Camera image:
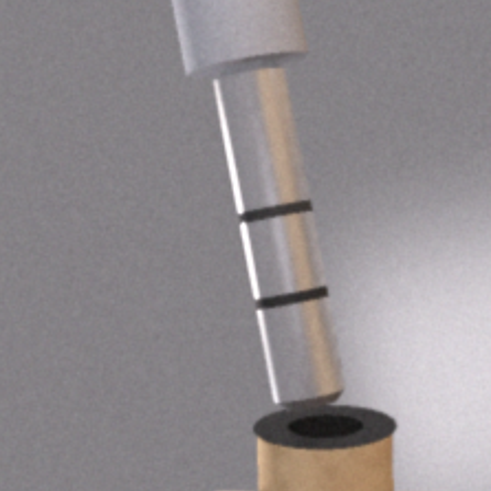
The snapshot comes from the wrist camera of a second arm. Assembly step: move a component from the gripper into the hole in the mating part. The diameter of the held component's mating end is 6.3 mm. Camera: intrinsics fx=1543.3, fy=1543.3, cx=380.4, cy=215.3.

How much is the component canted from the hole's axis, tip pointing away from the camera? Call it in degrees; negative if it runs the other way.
-11
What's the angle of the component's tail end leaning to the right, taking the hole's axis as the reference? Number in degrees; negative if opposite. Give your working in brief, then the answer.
Tip at [312, 405]
30 mm back along its center line: [247, 64]
If it were straight, that would be at [305, 57]
The difference has a component of 59.9 px to the left
At about 11.81 px/mm, that's 59.9 / 11.81 = 5.1 mm
Its tail end leans asin(5.1 / 30) = 10° that way, so its tip points to the right
=> -10
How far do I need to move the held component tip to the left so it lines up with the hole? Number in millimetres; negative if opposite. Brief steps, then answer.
Tip at [312, 405], hole at [325, 426]
Gap along the axis ≈ 2.3 mm
Pushed straight in, it lands at [312, 430]
Its miss has a component of 12.5 px to the left
Scale that way ≈ 11.49 px/mm
Offset = 12.5 / 11.49 = 1.1 mm
=> -1.1
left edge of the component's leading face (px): [287, 410]
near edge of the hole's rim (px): [325, 438]
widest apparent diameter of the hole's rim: 77 px
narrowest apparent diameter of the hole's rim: 24 px
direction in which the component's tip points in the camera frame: [0.19, 0.98, -0.01]
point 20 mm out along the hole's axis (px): [321, 201]
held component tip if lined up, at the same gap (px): [324, 401]
